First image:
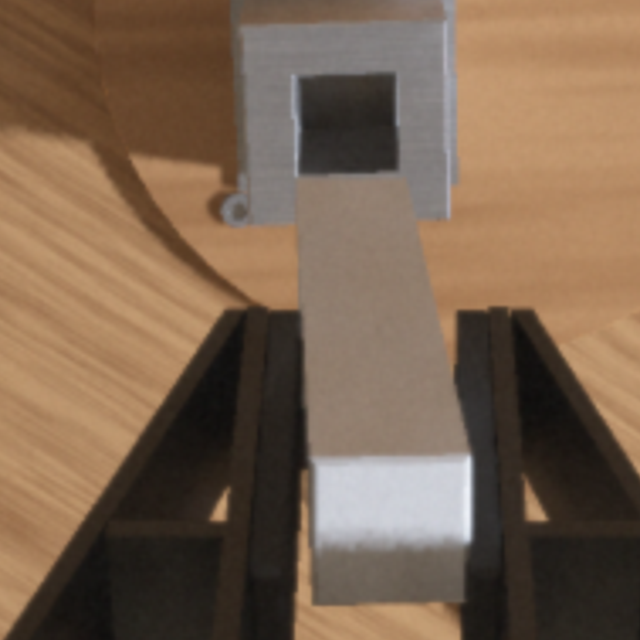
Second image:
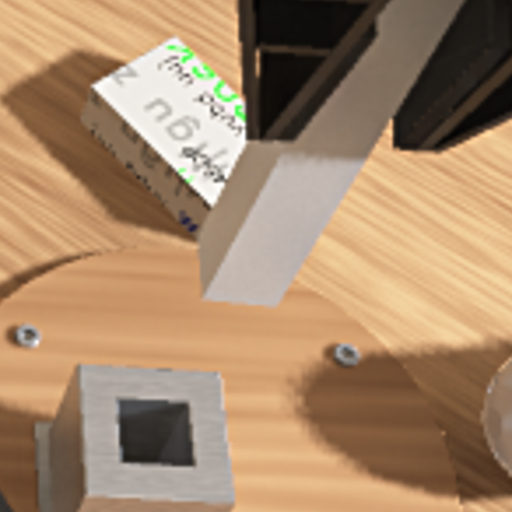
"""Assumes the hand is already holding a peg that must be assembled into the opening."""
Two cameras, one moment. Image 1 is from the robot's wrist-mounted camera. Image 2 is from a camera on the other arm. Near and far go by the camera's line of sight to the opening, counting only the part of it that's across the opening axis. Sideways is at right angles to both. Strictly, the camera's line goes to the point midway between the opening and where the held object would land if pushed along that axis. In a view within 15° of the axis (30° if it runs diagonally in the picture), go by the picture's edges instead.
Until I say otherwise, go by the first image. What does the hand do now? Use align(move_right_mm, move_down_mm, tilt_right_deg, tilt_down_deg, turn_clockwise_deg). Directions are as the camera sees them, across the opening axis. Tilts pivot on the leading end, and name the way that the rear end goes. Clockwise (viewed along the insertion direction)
align(-0.2, 0.4, -2, 0, -2)
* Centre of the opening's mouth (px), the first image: (346, 125)
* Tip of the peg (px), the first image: (351, 230)
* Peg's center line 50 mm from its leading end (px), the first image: (377, 430)
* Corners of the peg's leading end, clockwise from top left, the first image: (296, 178), (406, 176), (405, 282), (297, 283)
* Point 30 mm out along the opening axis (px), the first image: (348, 196)
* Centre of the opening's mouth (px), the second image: (155, 431)
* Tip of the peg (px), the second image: (235, 273)
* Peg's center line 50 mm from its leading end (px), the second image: (373, 28)
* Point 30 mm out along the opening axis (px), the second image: (208, 327)
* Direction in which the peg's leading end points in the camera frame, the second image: [-0.12, 0.52, 0.84]
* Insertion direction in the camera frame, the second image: [-0.09, 0.53, 0.84]
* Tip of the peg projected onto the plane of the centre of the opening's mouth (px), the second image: (156, 429)
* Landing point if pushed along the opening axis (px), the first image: (348, 121)
